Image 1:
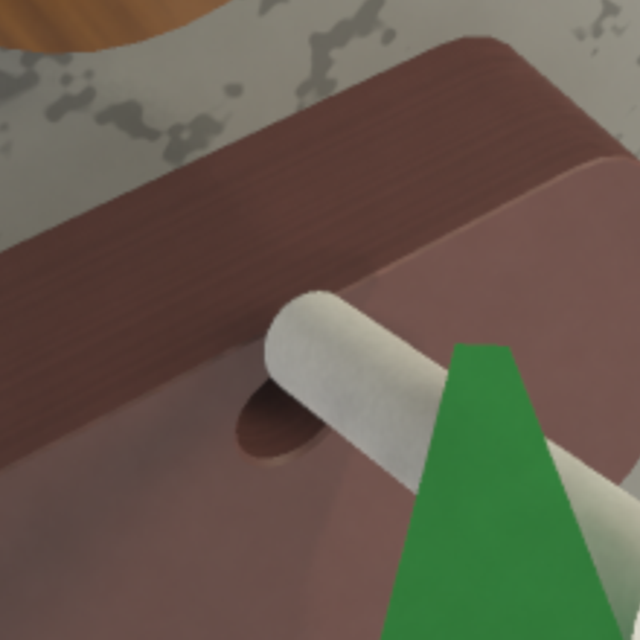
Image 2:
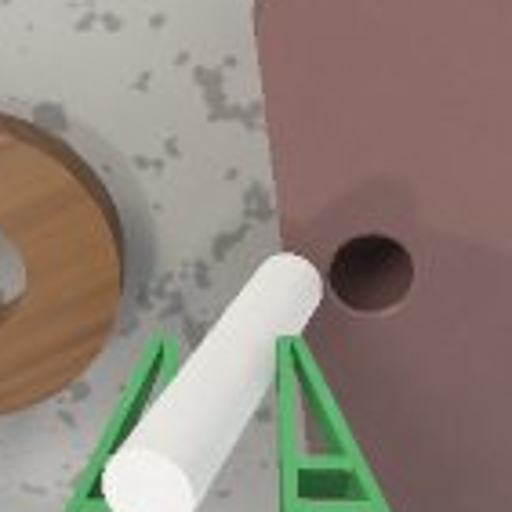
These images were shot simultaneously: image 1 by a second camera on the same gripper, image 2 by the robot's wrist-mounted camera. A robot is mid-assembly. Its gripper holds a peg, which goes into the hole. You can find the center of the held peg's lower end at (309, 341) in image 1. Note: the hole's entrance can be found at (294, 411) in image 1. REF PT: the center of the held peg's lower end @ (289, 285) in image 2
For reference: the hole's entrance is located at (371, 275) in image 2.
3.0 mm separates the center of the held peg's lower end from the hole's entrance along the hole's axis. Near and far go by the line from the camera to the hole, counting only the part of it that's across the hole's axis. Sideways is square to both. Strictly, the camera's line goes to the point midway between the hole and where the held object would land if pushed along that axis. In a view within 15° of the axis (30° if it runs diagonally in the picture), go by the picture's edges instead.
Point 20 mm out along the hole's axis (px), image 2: (392, 341)
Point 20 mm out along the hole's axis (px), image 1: (405, 560)
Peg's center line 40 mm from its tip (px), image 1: (575, 537)

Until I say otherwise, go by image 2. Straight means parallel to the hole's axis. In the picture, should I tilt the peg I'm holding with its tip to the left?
Yes

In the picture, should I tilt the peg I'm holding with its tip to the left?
Yes
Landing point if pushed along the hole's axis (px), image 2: (288, 276)
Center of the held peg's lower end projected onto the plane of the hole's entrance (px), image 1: (293, 321)
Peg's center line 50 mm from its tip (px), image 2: (156, 480)

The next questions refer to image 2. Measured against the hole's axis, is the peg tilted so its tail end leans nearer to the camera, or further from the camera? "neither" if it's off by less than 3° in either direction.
Nearer

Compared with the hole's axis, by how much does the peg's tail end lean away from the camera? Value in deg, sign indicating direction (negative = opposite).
-5
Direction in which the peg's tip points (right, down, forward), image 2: [0.32, -0.27, 0.91]

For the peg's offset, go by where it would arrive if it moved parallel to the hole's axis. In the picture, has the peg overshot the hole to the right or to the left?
It has overshot to the left.
